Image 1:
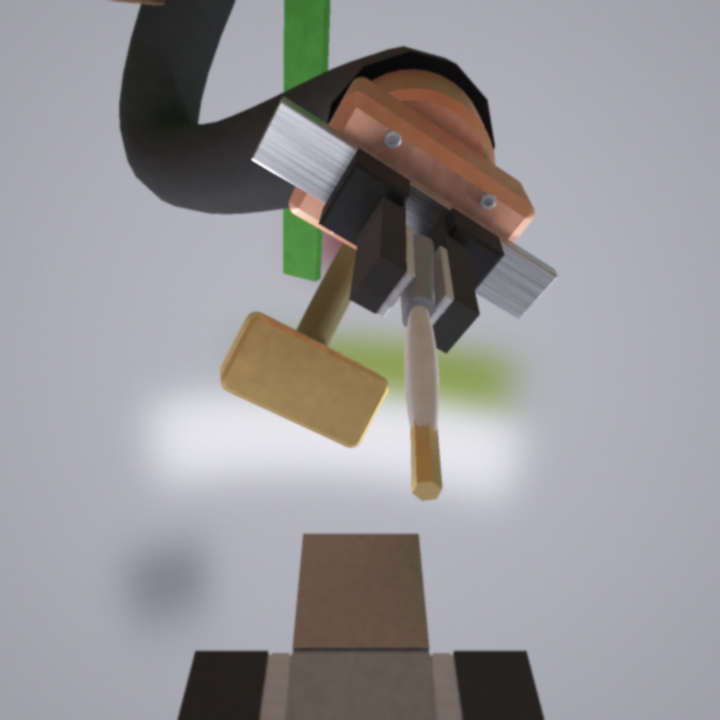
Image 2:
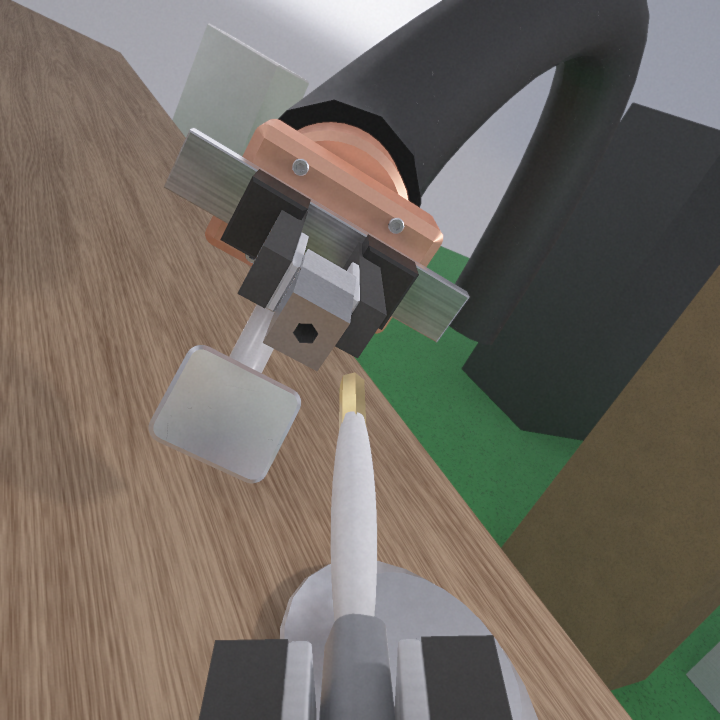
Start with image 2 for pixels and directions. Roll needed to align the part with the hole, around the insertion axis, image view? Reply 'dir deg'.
cw 16
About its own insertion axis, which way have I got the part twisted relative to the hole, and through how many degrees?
Counterclockwise, through 16 degrees.
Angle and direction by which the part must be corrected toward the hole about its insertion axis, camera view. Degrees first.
16° clockwise
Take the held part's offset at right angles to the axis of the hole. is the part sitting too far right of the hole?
yes
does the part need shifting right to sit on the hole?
no
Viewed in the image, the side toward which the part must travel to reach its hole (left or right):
Left
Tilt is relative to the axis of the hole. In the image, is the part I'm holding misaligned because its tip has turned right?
No
